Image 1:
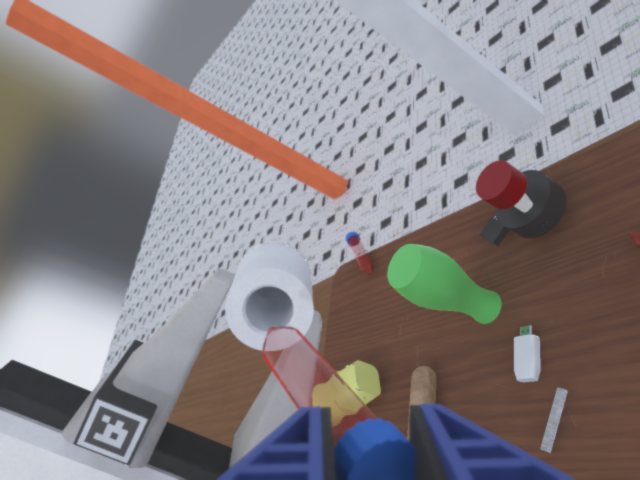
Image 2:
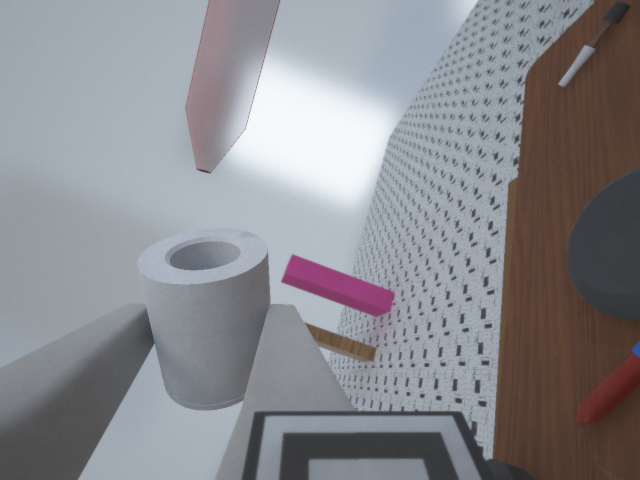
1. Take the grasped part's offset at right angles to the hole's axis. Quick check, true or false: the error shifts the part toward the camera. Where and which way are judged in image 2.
False
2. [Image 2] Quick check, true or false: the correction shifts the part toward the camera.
True
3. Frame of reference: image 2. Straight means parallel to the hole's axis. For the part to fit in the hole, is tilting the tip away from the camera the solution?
Yes
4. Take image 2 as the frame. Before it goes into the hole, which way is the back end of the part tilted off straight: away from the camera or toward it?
The back end is tilted 2° away from the camera.
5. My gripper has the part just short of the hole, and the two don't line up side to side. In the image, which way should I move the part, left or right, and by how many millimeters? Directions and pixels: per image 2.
Left, 1.5 mm
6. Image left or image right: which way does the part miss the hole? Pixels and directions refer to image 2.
Image right
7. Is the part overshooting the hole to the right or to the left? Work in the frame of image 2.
right
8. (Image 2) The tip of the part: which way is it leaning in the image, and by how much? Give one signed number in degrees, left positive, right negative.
20°
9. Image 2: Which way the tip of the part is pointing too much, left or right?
It points too much to the left.
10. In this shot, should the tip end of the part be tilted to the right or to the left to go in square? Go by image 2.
It should be tilted to the right.
